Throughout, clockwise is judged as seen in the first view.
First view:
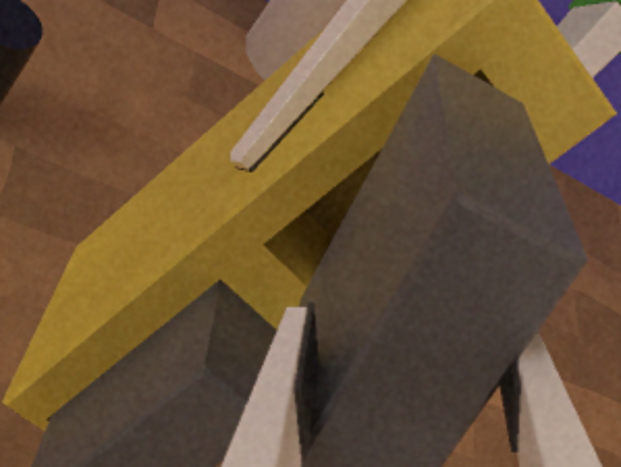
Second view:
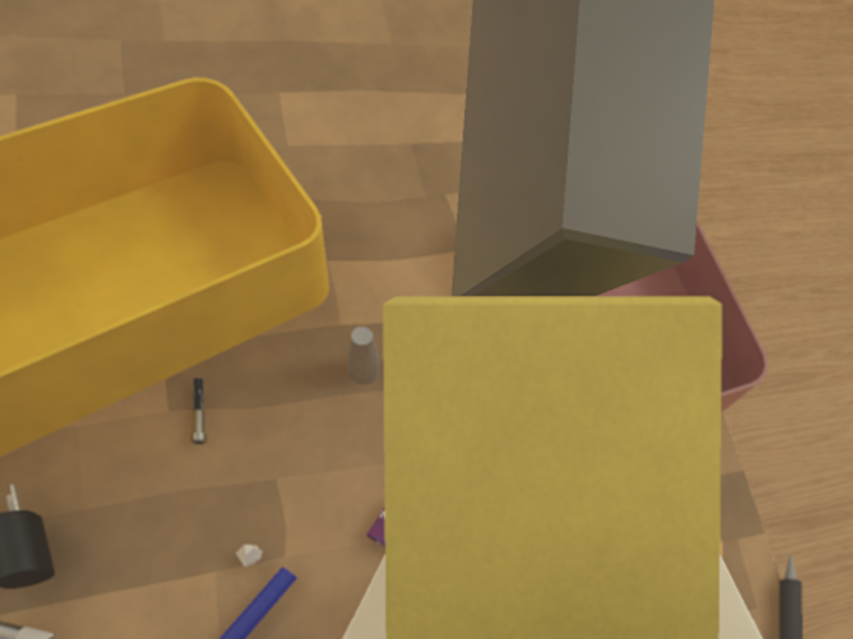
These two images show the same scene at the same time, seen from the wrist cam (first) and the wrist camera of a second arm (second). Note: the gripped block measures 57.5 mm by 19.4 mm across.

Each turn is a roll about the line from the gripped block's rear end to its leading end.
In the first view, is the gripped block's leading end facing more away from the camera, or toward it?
away

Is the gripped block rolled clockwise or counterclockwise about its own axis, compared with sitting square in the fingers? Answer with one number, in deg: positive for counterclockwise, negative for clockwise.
-30
